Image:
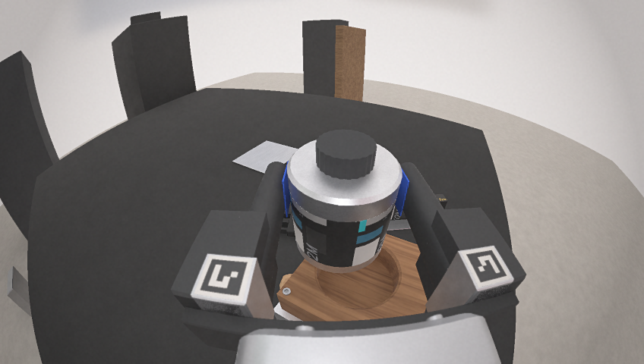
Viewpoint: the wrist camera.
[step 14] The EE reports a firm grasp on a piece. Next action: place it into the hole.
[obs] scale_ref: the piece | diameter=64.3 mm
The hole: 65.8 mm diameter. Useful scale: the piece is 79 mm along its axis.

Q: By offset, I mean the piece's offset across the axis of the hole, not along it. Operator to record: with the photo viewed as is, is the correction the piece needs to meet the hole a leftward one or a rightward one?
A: Rightward
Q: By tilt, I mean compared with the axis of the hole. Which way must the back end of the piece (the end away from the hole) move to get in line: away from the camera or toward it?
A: Away from the camera
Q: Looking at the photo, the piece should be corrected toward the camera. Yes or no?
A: Yes
